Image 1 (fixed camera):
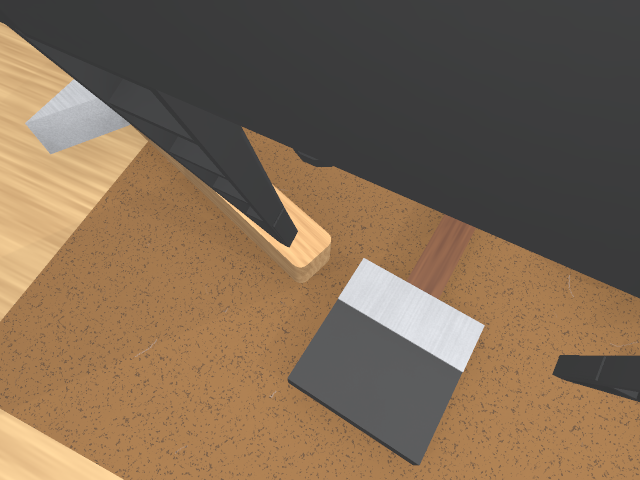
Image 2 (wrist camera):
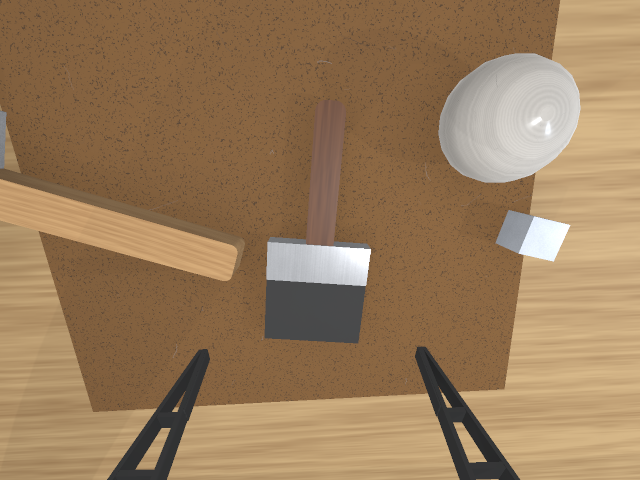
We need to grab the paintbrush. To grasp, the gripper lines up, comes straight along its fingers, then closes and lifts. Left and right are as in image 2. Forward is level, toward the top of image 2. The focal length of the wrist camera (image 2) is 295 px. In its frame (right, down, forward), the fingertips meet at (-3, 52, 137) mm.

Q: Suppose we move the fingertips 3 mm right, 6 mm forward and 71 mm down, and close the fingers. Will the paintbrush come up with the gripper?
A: Yes
